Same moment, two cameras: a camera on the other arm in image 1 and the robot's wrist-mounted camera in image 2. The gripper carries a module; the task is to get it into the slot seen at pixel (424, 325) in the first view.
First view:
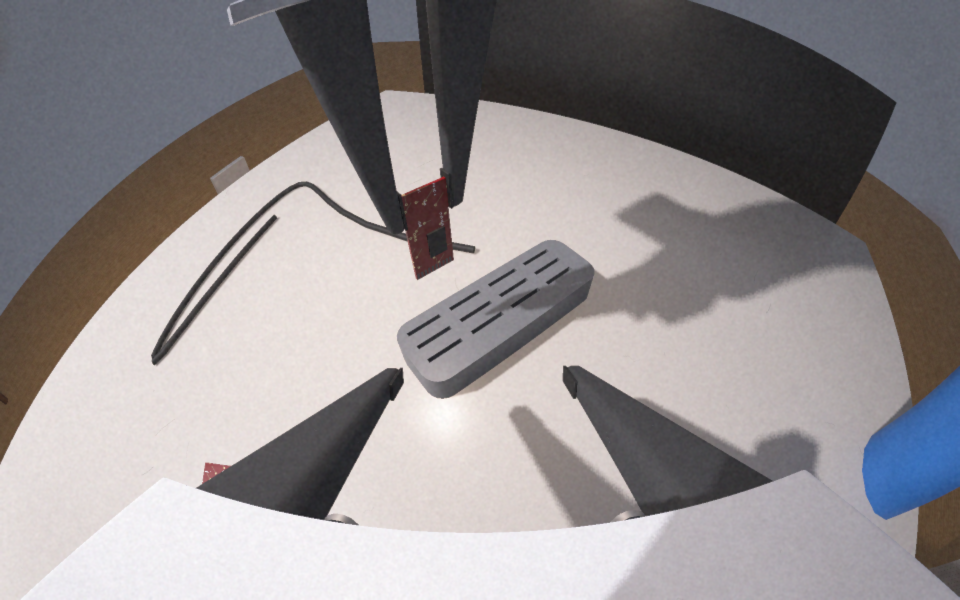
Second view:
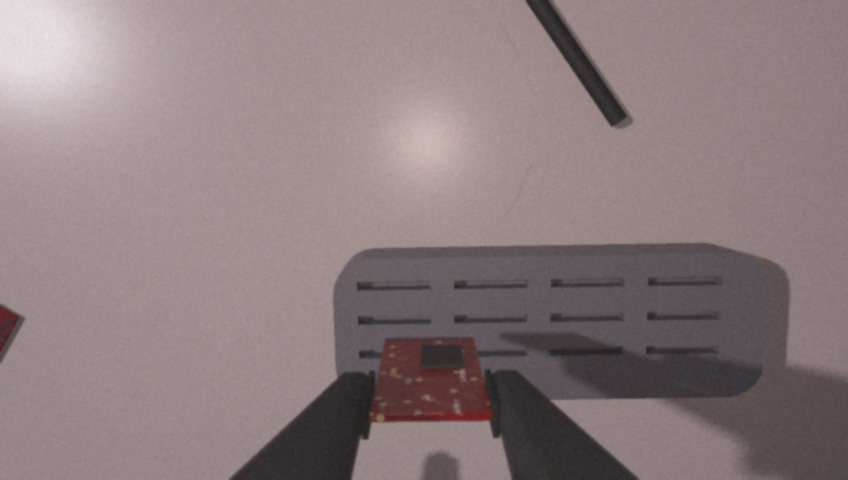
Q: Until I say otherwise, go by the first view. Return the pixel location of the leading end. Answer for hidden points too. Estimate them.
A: [435, 269]

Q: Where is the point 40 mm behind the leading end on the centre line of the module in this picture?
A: [424, 201]

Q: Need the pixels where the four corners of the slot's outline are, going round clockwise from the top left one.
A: [406, 333], [438, 313], [441, 316], [408, 336]

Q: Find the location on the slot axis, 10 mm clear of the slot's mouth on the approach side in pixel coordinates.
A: [421, 314]

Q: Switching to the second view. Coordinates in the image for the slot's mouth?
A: [393, 285]

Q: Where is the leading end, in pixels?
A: [429, 340]

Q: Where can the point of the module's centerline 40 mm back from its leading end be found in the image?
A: [430, 402]

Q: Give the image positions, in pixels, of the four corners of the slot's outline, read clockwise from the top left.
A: [356, 282], [430, 281], [430, 289], [357, 290]

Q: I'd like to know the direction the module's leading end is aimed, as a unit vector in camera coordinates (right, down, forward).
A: [0.00, -0.14, 0.99]

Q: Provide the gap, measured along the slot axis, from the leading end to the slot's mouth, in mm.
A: 42.1 mm

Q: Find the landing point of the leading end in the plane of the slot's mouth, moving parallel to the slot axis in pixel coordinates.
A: [428, 300]

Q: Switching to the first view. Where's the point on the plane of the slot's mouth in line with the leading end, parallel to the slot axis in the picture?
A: [443, 321]

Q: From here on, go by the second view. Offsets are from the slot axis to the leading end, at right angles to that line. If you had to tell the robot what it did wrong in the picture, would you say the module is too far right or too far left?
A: I'd say it's too far right.
